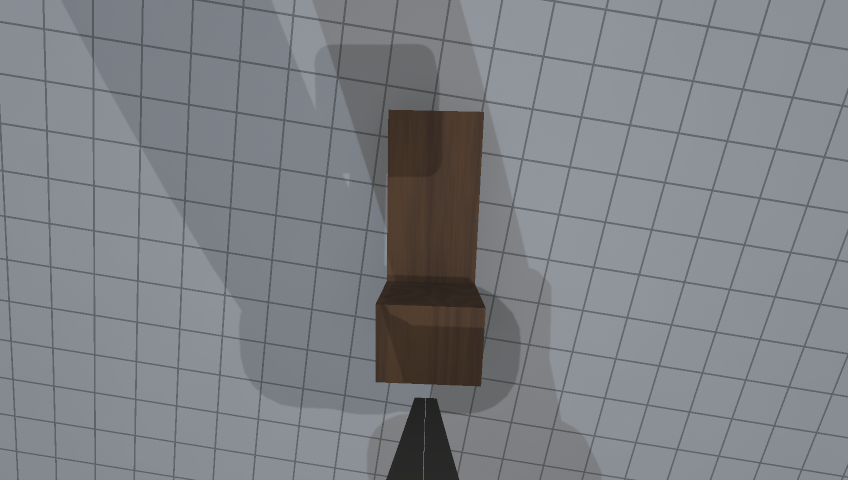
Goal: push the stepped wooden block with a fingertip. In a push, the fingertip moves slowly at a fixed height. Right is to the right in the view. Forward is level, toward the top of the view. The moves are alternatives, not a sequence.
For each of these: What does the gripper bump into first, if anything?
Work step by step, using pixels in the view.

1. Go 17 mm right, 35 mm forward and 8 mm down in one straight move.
Path of the gripper's tip: (425, 410) to (464, 325)
Height above the table: 39 mm to 31 mm
After 10 mm, a finger hits the stepped wooden block at (422, 383).
Answer: The stepped wooden block

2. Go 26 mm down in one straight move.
Path of the gripper's tip: (425, 410) to (426, 376)
Height above the table: 39 mm to 13 mm
Nothing is in the way.
Answer: Nothing

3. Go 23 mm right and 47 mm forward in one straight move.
Path of the gripper's tip: (425, 410) to (481, 305)
Height above the table: 39 mm to 39 mm
After 10 mm, a finger hits the stepped wooden block at (423, 383).
Answer: The stepped wooden block

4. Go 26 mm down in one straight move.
Path of the gripper's tip: (425, 410) to (426, 375)
Height above the table: 39 mm to 13 mm
Nothing is in the way.
Answer: Nothing

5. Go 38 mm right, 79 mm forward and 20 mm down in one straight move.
Path of the gripper's tip: (425, 410) to (510, 221)
Height above the table: 39 mm to 19 mm
After 10 mm, a finger hits the stepped wooden block at (422, 383).
Answer: The stepped wooden block
